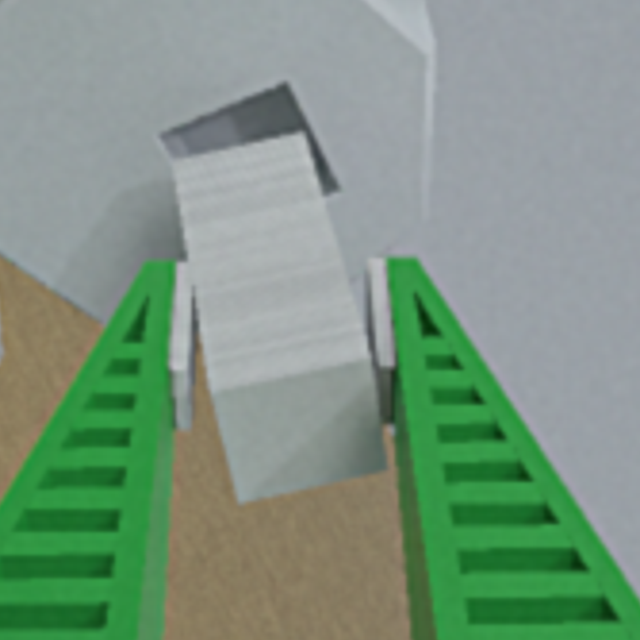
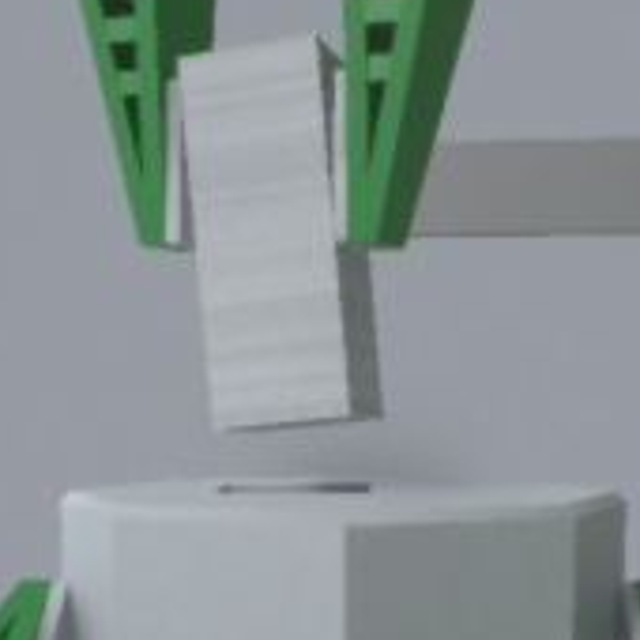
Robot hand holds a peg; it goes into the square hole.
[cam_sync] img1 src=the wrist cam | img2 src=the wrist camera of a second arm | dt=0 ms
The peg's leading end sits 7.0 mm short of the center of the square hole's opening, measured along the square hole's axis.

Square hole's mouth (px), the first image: (250, 164)
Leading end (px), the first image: (249, 201)
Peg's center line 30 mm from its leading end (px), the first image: (289, 374)
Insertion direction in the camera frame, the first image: [-0.02, -0.61, 0.80]
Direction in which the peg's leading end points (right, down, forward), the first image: [-0.13, -0.62, 0.77]
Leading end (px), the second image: (301, 424)
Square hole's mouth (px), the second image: (297, 488)
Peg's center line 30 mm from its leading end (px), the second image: (275, 145)
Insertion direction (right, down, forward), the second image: [0.00, 0.99, 0.15]
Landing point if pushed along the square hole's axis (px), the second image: (301, 487)
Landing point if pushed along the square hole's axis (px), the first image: (247, 168)
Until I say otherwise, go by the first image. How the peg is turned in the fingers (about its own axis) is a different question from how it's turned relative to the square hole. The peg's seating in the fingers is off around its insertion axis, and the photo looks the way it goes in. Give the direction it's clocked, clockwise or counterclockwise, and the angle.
counterclockwise, 8°
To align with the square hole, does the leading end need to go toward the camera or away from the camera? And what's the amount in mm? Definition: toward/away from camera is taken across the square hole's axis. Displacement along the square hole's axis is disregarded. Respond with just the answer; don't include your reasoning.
Toward, 0.4 mm
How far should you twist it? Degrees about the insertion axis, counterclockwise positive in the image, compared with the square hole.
+15
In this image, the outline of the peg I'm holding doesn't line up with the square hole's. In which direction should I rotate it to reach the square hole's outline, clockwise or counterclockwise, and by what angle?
Counterclockwise, 15°.
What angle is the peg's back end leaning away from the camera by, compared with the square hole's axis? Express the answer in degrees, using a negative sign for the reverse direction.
2
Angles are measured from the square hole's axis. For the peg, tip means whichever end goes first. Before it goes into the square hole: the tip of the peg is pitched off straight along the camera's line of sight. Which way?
Toward the lens
